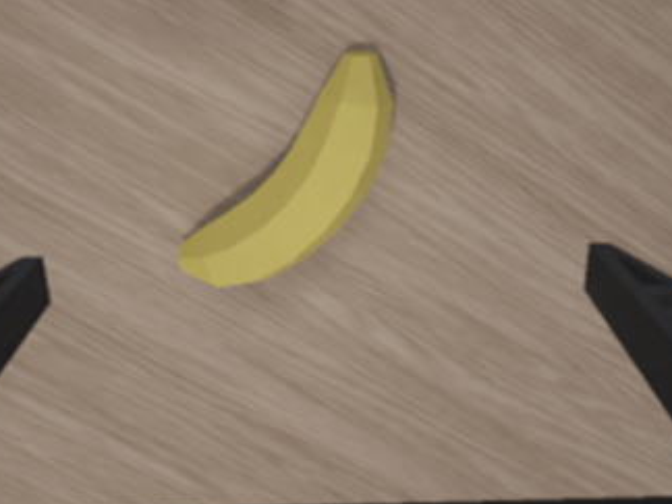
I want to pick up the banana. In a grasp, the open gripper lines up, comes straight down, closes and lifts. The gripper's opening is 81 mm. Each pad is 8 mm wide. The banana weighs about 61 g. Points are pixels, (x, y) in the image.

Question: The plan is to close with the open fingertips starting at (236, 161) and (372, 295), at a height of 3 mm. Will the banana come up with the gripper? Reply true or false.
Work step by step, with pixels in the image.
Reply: Way in: clear.
The fingers overlap it by 26 mm from their tips.
Width at the pads: 34 mm
Once gripped, the pads press on it about 5° from head-on.
Weight: about 61 g
Center of mass: (298, 193), 15 mm horizontally from the middle of where it's gripped
The pads can hold that.
Answer: true
